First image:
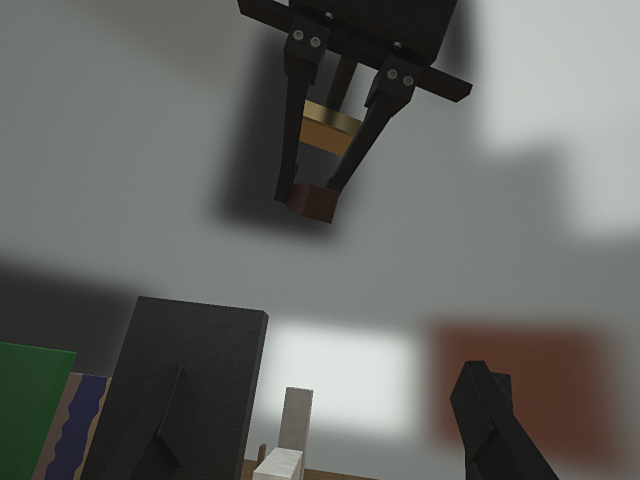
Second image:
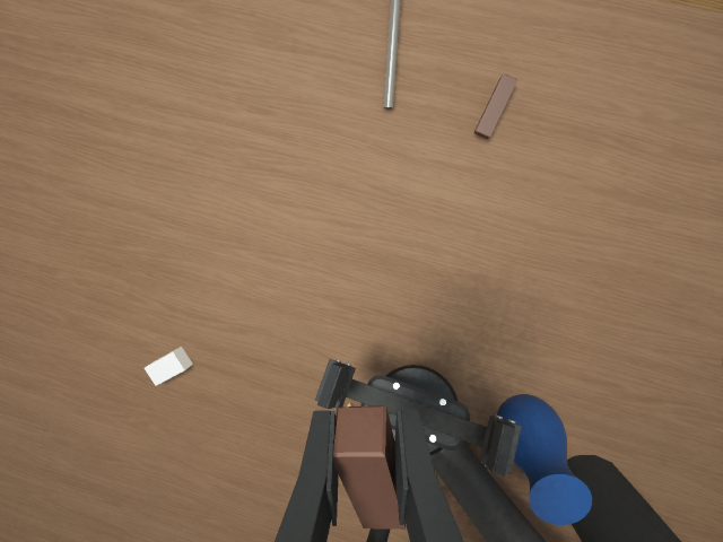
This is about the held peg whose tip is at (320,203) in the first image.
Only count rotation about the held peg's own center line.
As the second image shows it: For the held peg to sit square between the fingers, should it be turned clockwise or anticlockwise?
anticlockwise
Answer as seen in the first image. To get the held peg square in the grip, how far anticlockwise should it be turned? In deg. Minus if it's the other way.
-4.5
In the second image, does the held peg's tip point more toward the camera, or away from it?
away
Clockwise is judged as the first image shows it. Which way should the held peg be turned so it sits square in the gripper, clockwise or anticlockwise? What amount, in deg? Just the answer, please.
4.5° clockwise
